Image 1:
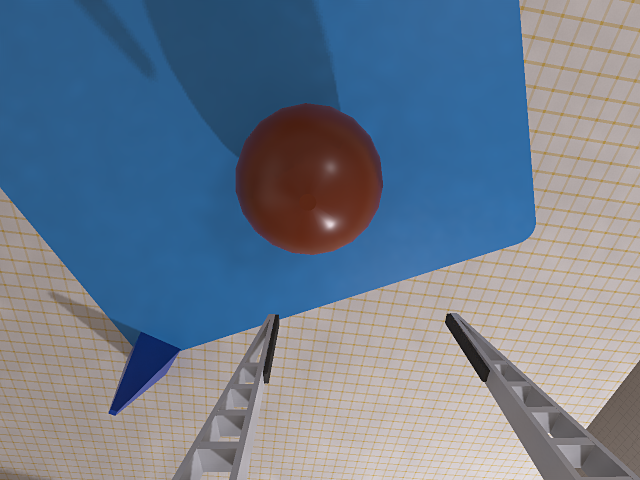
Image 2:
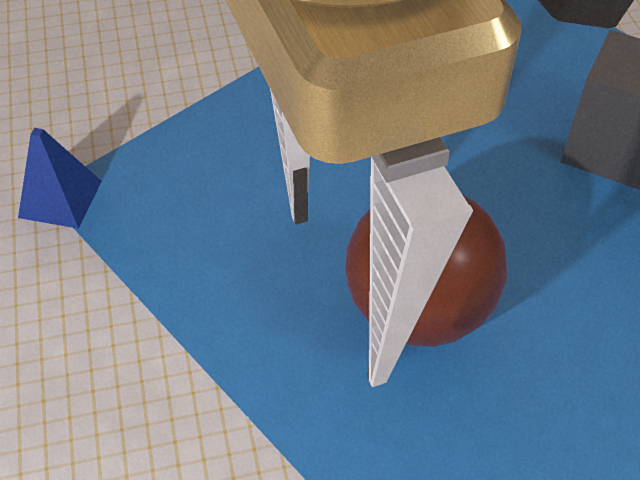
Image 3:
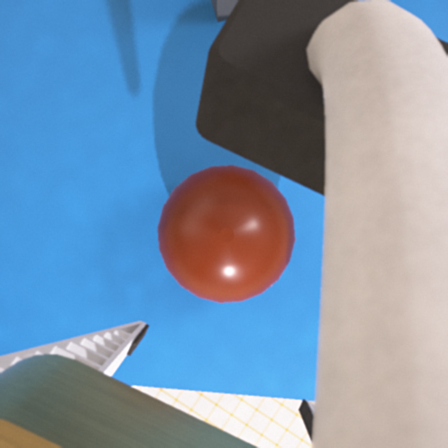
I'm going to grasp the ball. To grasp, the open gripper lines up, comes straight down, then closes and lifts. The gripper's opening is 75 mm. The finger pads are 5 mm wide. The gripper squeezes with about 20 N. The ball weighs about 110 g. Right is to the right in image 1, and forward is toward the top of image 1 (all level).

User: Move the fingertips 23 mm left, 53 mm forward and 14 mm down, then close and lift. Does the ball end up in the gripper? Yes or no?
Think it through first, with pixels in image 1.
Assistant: Open fingertips: (222, 195) and (399, 195)
Their height above the table: 59 mm
Way in: clear.
The fingers overlap it by 12 mm from their tips.
They meet a corner or a slope.
That's too steep for friction to hold.
Answer: No

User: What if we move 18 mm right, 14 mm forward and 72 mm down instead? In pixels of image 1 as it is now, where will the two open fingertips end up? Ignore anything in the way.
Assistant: (318, 231) and (430, 231)
